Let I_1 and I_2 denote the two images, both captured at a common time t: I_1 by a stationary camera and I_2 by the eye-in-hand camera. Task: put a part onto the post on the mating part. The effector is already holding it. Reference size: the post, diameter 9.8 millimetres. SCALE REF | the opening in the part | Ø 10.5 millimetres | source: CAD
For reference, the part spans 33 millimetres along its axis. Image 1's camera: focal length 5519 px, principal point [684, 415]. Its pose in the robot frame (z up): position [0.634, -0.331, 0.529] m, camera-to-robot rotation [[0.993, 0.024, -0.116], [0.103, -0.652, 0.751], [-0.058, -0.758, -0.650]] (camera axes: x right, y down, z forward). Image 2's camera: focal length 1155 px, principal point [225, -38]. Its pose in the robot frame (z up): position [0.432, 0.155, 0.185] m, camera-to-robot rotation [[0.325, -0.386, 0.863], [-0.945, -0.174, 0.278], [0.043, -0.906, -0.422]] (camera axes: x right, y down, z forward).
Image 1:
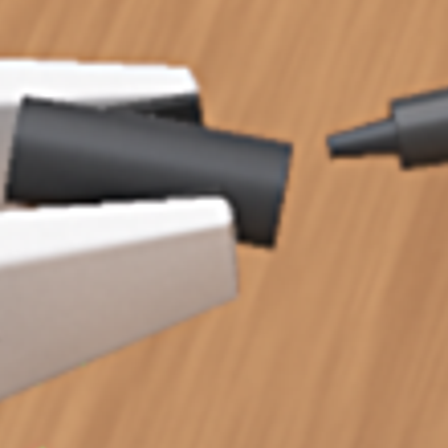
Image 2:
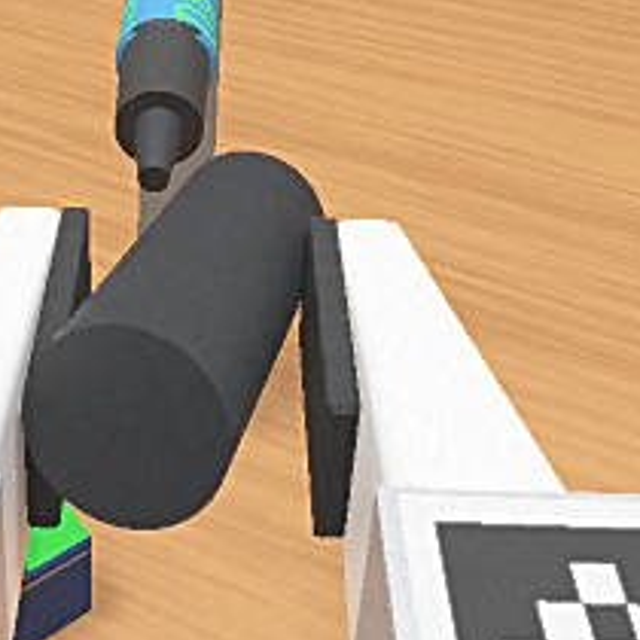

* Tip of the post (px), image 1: [327, 148]
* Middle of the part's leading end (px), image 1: [284, 197]
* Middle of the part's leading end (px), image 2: [251, 222]
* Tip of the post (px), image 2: [153, 179]
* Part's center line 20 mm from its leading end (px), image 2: [185, 329]
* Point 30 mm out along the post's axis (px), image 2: [126, 439]
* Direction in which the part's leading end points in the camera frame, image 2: [0.25, -0.16, 0.95]
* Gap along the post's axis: 6.8 mm
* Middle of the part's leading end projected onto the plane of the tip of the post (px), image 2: [250, 176]
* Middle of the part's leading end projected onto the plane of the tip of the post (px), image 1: [340, 186]

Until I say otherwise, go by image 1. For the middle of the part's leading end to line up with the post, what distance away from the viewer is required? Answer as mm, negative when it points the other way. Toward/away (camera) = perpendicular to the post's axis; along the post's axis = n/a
7.5

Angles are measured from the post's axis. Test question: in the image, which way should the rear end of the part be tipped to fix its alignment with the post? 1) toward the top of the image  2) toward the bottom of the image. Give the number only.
2

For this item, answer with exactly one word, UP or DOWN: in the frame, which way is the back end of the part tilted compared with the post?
UP

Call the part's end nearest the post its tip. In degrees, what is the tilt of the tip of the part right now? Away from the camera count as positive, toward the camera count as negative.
-3°

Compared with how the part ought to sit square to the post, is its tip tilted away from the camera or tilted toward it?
Toward it
